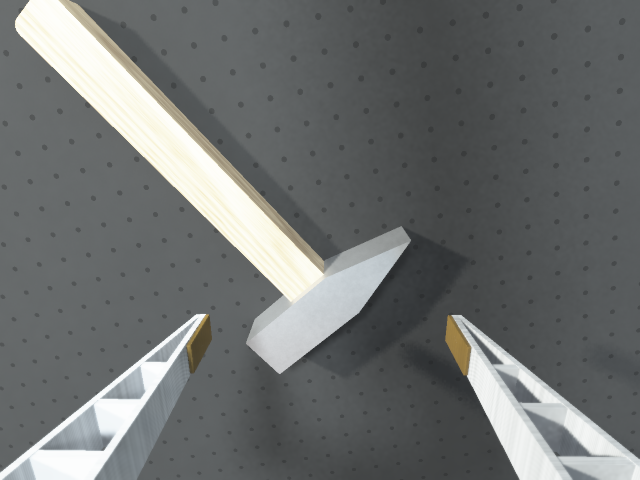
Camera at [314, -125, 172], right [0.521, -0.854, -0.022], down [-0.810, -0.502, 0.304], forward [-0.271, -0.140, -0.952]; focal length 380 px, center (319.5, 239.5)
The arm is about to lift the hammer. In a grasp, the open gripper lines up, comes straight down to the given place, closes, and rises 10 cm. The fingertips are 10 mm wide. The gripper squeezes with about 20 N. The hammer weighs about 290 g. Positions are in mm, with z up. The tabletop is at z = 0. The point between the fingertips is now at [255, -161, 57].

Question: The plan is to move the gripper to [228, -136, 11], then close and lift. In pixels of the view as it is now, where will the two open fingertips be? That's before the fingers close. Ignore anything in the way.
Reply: [166, 294] and [337, 294]

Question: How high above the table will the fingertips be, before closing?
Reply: 11 mm

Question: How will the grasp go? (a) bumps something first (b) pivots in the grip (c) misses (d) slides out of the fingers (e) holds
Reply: a

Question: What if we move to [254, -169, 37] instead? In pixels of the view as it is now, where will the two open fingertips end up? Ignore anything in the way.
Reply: [242, 314] and [446, 315]

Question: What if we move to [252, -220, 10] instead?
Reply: [344, 338] and [511, 339]

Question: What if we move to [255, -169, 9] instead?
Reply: [257, 281] and [430, 282]

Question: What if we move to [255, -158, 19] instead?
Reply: [231, 279] and [416, 279]

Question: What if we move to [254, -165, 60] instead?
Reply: [216, 340] and [456, 341]

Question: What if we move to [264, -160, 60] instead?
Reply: [216, 312] and [461, 312]
